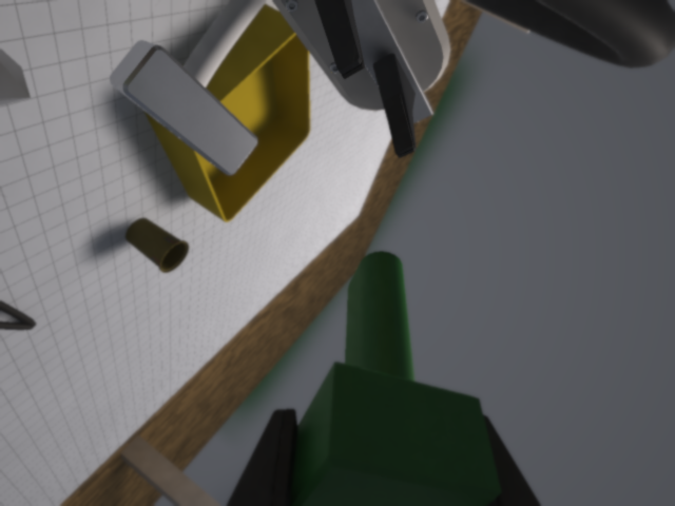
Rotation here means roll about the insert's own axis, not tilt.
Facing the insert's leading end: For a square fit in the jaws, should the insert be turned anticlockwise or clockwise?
clockwise
